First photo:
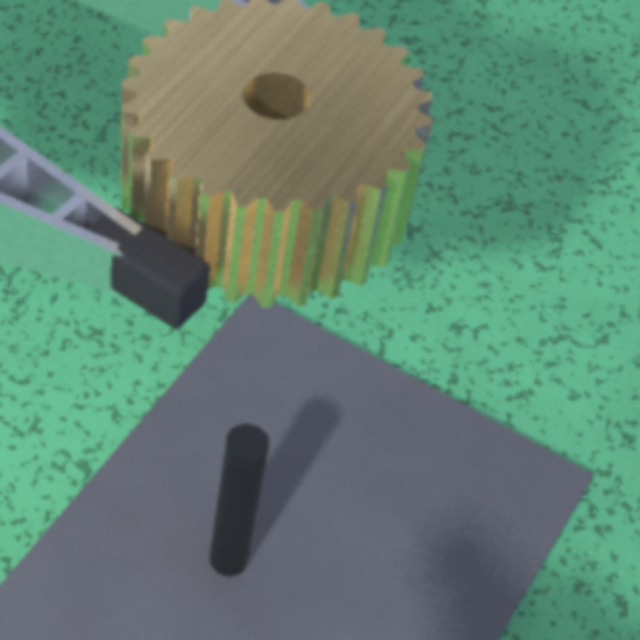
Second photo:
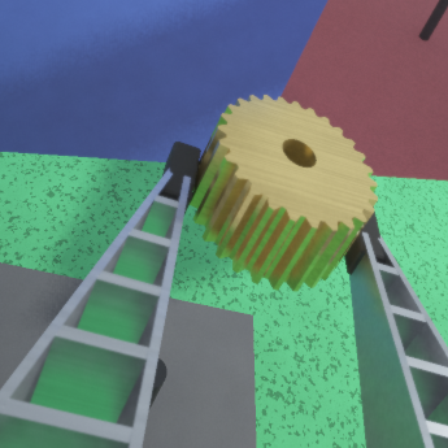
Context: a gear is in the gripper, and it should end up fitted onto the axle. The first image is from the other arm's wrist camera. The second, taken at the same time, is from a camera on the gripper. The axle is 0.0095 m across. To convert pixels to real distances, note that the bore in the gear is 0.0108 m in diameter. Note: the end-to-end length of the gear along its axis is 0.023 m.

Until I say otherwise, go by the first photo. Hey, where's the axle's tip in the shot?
(247, 441)

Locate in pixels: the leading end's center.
(264, 193)

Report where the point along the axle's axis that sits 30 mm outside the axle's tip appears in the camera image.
(261, 357)

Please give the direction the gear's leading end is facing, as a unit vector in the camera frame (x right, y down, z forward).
[-0.01, 0.65, 0.76]

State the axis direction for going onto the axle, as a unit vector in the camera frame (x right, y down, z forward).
[-0.03, 0.66, 0.75]

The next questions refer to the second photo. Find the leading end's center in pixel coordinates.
(267, 209)

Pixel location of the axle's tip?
(153, 371)

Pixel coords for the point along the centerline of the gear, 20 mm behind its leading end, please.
(294, 160)

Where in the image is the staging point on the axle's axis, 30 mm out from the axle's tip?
(180, 318)

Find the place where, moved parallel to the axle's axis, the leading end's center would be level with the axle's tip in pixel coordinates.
(178, 377)

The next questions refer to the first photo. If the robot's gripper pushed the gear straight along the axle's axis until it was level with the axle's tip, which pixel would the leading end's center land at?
(224, 468)

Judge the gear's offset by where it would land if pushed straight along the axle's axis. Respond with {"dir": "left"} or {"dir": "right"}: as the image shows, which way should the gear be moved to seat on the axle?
{"dir": "right"}

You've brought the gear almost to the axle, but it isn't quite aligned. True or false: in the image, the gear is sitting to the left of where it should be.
True

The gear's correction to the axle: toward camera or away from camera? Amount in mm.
Away from camera, 8 mm.

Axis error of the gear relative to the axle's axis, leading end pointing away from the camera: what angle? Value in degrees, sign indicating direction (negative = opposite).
+1

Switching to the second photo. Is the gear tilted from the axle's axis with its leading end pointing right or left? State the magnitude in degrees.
Left, 1°
